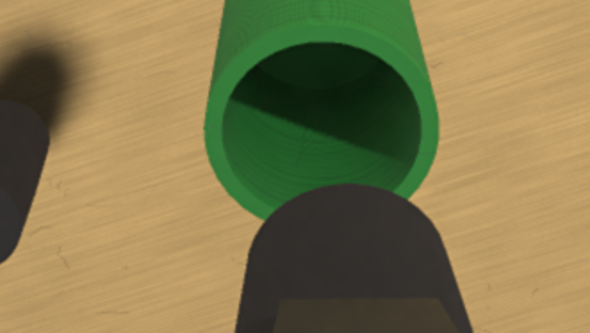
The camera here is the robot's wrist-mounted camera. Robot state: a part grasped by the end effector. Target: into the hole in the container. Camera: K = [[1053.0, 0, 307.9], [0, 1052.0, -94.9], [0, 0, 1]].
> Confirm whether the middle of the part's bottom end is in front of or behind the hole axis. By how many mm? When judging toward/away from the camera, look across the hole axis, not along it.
behind, 6 mm

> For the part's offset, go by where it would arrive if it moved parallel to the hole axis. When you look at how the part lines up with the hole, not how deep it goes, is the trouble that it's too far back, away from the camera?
Yes

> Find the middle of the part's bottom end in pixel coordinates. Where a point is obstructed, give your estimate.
(347, 271)

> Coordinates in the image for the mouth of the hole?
(321, 132)

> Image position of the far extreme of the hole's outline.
(326, 218)

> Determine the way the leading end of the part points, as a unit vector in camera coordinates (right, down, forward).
[-0.01, -0.30, 0.95]
